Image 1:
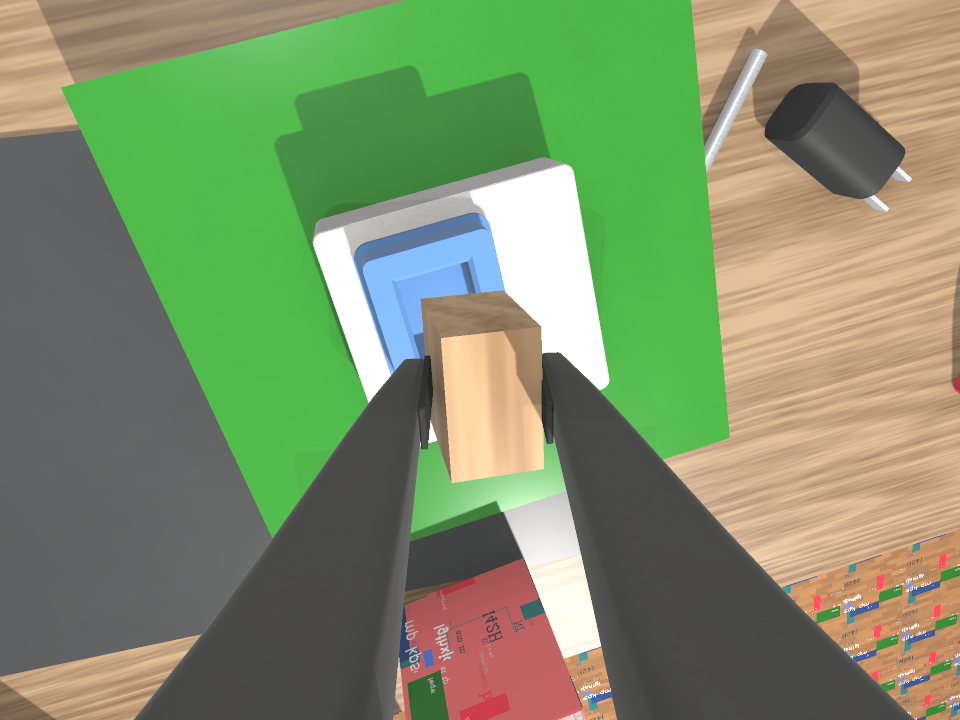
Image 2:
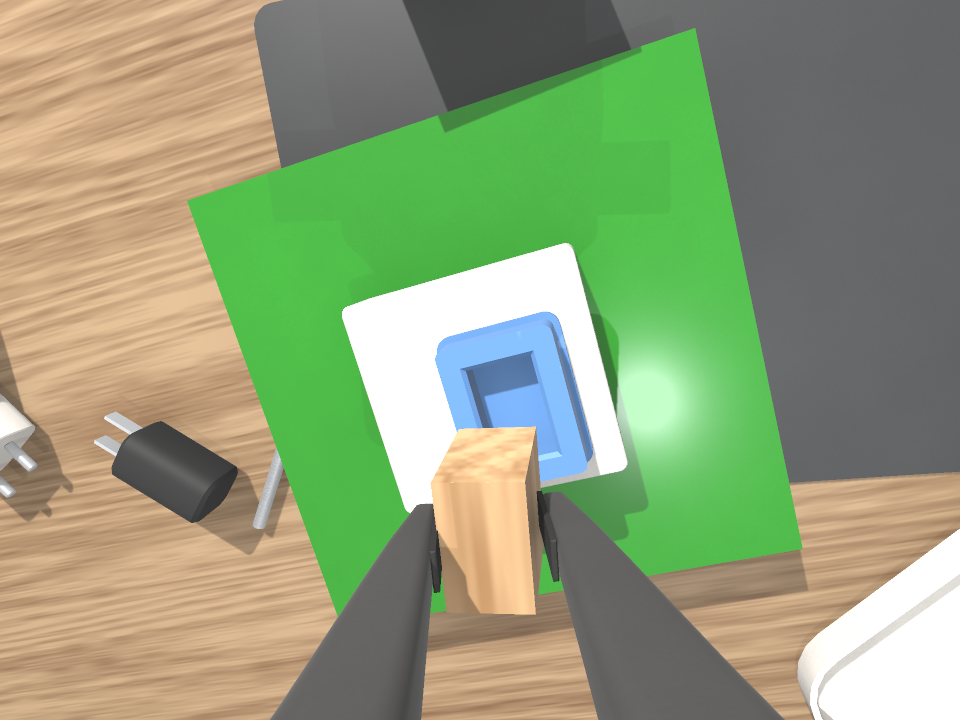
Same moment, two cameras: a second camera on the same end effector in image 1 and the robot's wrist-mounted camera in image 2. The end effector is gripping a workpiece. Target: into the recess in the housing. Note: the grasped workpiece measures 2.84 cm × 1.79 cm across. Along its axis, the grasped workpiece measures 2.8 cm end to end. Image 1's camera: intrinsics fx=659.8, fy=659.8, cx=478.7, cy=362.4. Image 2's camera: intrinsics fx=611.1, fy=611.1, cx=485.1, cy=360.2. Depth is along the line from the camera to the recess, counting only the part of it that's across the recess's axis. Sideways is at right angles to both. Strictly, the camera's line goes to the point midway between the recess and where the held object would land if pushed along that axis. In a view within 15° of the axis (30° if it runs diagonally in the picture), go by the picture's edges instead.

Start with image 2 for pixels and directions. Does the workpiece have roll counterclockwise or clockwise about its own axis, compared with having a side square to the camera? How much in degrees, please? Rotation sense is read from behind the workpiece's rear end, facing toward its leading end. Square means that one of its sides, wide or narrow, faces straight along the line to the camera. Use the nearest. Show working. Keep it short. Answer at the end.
Across its leading end, its midline runs from (465, 484) to (540, 483)
Square to the camera, that would run from (465, 473) to (539, 495)
So it's rolled about 19° counterclockwise
So: 19° counterclockwise

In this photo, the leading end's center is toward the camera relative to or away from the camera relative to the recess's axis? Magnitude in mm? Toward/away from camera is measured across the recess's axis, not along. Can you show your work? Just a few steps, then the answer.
Image 2: leading end at (502, 484), recess at (511, 412)
Image 1: leading end at (466, 357), recess at (447, 324)
Let g be the gap along the axis, d the offset away from image 2's camera, and s the offset to the right in image 2
s ≈ 3.1 mm
In image 2 it looks 16.6 mm out along the axis: 0.32 g + 0.95 d - 0.03 s = 16.6
In image 1 it looks 8.3 mm out along the axis: 0.36 g - 0.72 d - 0.6 s = 8.3
Solving: g = 37.9 mm, d = 4.8 mm
So: 4.8 mm away

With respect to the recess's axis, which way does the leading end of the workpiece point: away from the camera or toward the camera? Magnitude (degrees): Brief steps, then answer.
If it were straight, the workpiece would be seen about 25° from end-on
It's seen about 28° from end-on
Its rear end leans 28 - 25 = 3° away from the camera, so its leading end points toward the camera
So: 3° toward

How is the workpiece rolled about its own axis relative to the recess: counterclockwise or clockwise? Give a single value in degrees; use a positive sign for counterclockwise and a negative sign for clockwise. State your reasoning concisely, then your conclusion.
Across its leading end, its midline runs from (465, 484) to (540, 483)
Matched to the recess, that would run from (466, 491) to (539, 477)
So it's rolled about 11° clockwise
So: -11
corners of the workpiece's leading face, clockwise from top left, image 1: (420, 298), (503, 290), (508, 410), (430, 421)
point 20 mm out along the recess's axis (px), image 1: (459, 350)
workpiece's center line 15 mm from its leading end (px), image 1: (480, 382)
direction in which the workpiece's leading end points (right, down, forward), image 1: [-0.21, -0.33, 0.92]
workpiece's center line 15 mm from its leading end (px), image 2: (493, 516)
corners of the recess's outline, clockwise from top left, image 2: (465, 372), (530, 355), (557, 452), (493, 466)
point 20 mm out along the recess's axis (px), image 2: (503, 435)
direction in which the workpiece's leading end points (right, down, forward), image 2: [0.15, -0.26, 0.95]
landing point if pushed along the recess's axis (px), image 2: (517, 430)
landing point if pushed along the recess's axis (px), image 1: (441, 305)

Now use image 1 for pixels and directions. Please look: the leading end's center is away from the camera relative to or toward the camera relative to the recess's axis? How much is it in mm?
5.7 mm toward

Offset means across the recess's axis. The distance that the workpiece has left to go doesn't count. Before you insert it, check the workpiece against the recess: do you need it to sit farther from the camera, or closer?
Farther
